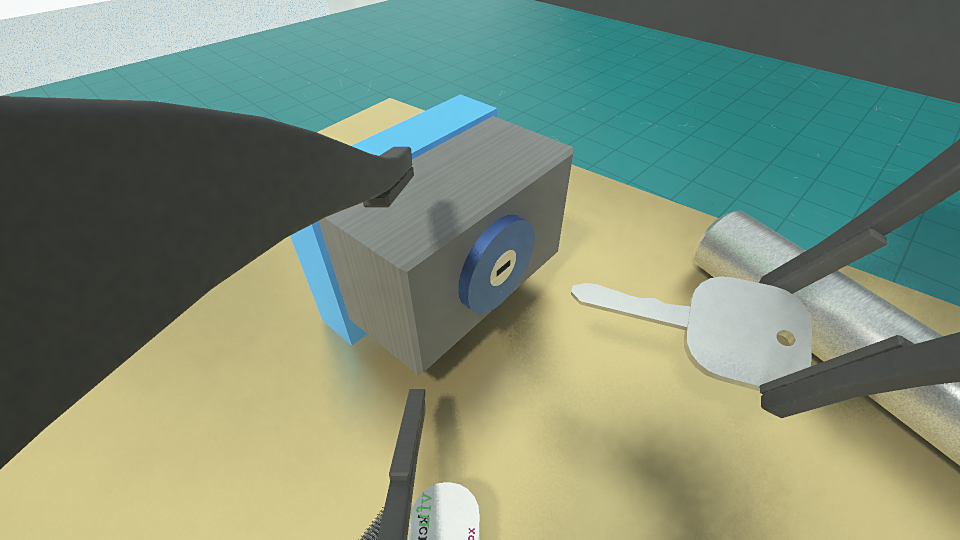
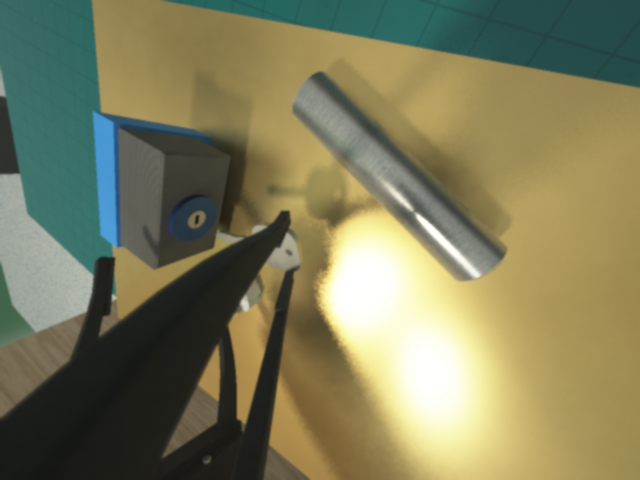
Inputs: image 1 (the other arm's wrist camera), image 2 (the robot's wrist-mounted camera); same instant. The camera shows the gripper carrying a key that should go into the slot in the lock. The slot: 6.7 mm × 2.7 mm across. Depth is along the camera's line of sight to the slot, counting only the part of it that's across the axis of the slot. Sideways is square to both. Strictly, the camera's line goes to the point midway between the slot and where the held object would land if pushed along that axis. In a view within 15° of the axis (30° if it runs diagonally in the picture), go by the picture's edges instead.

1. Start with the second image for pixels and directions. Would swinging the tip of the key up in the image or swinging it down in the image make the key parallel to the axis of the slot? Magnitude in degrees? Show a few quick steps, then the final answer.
Tip at (217, 234)
50 mm back along its center line: (288, 250)
If it were straight, that would be at (286, 278)
The difference has a component of 24.2 px up in the image
At about 1.98 px/mm, that's 24.2 / 1.98 = 12.2 mm
Its tail end leans asin(12.2 / 50) = 14° that way, so its tip points down in the image
Answer: 14 degrees up
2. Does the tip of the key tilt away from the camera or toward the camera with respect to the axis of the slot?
Away
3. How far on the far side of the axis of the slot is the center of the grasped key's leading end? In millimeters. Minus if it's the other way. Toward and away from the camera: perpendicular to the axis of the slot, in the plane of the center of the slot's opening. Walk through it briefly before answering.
The second image: tip at (217, 234), slot at (197, 219)
The first image: tip at (571, 290), slot at (503, 268)
Let g be the gap along the axis, d the offset away from the second image's camera, and s the offset downward in the second image
s ≈ 0.8 mm
In the second image it looks 13.4 mm out along the axis: 0.75 g + 0.66 d = 13.4
In the first image it looks -4.3 mm across the axis (down is positive): 0.98 d + 0.2 s = -4.3
Solving: g = 21.9 mm, d = -4.6 mm
Answer: -4.6
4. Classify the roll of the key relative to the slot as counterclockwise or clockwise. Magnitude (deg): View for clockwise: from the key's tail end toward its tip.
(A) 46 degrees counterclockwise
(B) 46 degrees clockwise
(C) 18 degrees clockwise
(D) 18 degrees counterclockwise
D
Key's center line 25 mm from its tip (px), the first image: (668, 313)
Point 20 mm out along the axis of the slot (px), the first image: (559, 301)
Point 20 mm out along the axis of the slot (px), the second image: (220, 234)
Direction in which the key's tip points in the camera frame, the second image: [-0.90, -0.16, 0.41]
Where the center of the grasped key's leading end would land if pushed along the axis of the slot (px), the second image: (191, 217)
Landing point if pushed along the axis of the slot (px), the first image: (508, 254)
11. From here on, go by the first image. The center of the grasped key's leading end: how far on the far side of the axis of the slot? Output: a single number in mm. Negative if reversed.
-1.6
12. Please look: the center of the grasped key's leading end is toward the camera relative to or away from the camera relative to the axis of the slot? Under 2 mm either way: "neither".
neither
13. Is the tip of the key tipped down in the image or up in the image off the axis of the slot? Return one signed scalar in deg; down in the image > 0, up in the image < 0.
17
